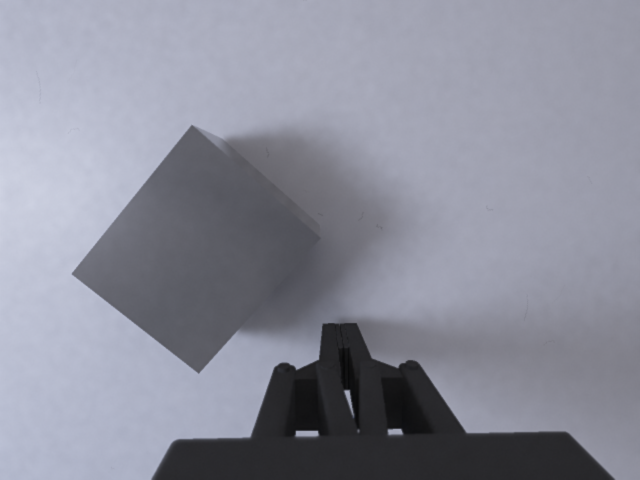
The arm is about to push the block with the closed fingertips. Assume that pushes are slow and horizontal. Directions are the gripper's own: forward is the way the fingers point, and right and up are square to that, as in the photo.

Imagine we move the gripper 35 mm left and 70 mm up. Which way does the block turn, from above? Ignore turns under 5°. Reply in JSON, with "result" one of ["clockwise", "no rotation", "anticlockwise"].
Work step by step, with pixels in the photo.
The push goes from [339, 342] to [260, 196].
In the photo, it goes mostly up.
The center of mass is at [211, 246]. Projected to the push's height, it's at [219, 241].
The push's line passes right of the center of mass.
Pushing up, right of the center of mass, turns it counterclockwise.
Answer: {"result": "anticlockwise"}
